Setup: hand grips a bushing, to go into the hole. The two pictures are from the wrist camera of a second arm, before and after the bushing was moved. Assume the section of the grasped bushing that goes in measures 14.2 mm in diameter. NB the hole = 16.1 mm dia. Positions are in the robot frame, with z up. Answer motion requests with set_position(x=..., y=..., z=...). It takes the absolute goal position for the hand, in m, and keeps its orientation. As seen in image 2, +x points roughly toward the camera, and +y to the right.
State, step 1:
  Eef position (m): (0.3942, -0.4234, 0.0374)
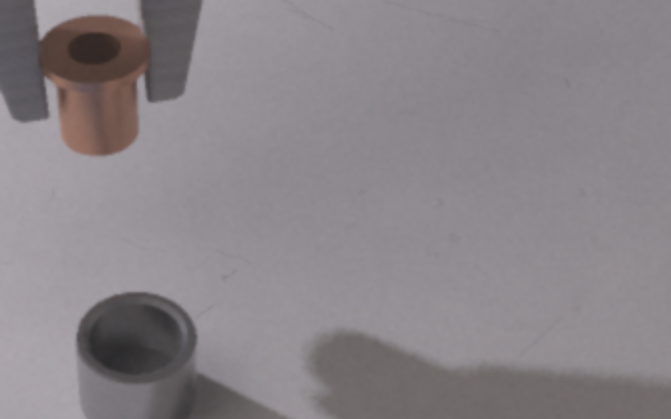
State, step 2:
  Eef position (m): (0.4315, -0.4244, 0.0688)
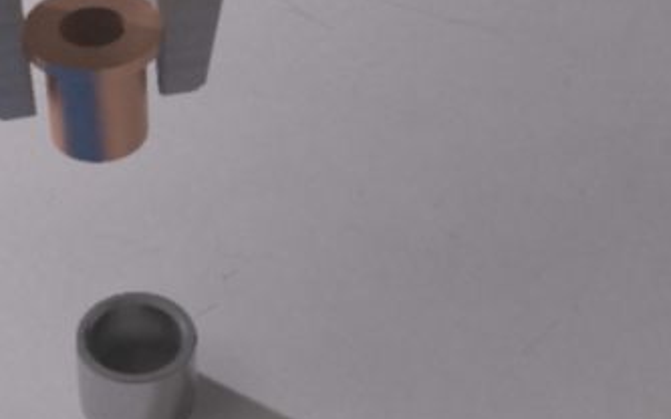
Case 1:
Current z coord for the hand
0.0688 m
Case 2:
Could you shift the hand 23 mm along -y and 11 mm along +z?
set_position(x=0.4315, y=-0.4474, z=0.0798)
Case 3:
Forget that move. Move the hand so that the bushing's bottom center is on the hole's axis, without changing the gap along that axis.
set_position(x=0.4303, y=-0.4201, z=0.0688)
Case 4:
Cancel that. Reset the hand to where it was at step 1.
set_position(x=0.3942, y=-0.4234, z=0.0374)
